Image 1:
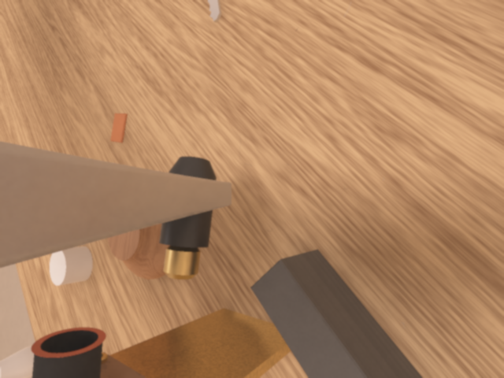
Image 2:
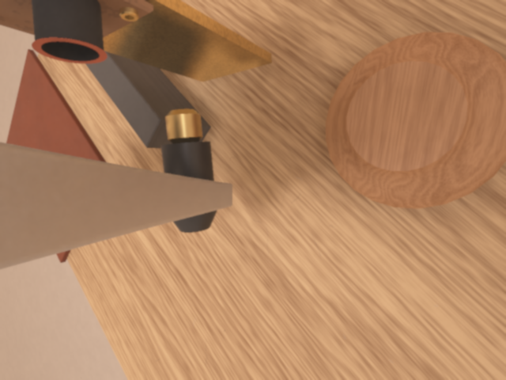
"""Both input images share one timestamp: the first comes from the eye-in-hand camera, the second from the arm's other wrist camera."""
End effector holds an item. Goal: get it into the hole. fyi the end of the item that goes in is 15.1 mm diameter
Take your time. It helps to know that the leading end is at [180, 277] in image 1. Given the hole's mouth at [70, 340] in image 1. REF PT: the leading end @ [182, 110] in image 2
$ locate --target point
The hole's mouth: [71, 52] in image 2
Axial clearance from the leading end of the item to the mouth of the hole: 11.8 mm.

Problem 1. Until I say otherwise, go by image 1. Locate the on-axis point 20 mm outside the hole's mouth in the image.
[75, 275]

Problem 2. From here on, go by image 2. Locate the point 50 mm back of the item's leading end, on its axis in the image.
[194, 223]

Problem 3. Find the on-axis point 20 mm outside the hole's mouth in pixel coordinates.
[76, 117]

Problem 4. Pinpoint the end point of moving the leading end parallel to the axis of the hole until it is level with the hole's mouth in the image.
[181, 83]

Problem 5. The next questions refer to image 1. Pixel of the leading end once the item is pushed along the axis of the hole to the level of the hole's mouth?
[178, 304]

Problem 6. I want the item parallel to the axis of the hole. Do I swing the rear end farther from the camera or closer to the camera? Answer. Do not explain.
Closer

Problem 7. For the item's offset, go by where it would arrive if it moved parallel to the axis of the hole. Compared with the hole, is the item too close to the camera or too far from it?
Too far

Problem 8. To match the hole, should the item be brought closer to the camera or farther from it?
Closer

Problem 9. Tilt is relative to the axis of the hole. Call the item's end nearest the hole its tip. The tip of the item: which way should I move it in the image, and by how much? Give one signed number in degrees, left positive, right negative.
-4.1°

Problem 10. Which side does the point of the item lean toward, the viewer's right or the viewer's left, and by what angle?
The viewer's left, 4.1°
